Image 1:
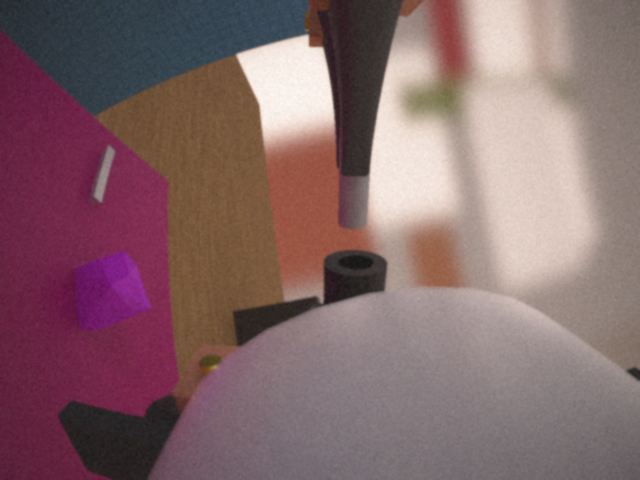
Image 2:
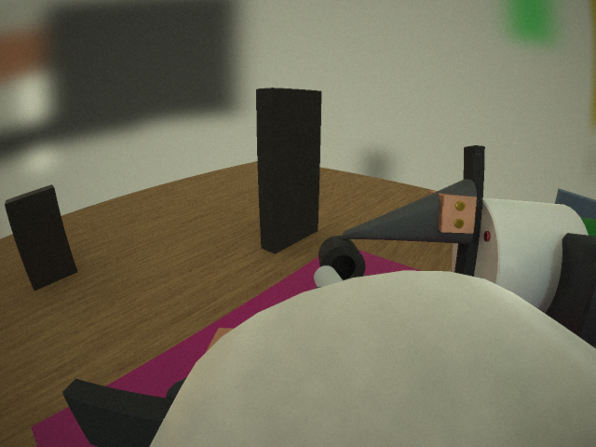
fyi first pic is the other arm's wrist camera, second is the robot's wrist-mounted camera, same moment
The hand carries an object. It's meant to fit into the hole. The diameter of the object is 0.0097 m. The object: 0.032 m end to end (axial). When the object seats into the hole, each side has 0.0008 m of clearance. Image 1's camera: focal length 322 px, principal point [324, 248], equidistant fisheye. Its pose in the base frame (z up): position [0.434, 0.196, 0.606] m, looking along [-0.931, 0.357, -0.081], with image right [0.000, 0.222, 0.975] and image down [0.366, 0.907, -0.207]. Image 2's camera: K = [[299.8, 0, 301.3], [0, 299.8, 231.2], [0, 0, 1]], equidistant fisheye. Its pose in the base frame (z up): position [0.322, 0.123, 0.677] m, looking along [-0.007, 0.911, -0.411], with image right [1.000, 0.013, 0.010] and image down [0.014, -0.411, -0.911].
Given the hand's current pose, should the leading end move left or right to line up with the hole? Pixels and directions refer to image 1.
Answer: Right

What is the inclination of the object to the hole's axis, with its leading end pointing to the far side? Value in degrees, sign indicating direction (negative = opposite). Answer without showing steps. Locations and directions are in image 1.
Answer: +9

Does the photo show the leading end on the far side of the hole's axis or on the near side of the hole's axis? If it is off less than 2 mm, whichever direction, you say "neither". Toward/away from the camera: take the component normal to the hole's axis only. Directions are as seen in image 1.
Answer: Far side

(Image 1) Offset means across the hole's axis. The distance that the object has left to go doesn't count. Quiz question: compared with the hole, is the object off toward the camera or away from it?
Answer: Away from it
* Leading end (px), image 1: [352, 223]
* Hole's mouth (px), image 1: [355, 261]
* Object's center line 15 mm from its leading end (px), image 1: [354, 180]
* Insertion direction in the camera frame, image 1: [-0.01, 0.93, 0.37]
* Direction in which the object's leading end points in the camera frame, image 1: [0.00, 0.87, 0.50]
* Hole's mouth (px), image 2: [343, 267]
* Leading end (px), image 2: [325, 276]
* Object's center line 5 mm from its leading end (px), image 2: [328, 280]
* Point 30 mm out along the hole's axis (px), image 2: [353, 293]
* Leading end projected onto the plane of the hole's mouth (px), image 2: [323, 269]
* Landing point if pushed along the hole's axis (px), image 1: [351, 251]

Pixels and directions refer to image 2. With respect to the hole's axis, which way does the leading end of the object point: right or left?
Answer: Left

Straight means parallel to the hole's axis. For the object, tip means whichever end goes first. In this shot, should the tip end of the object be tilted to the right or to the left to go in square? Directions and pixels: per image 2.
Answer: It should be tilted to the right.
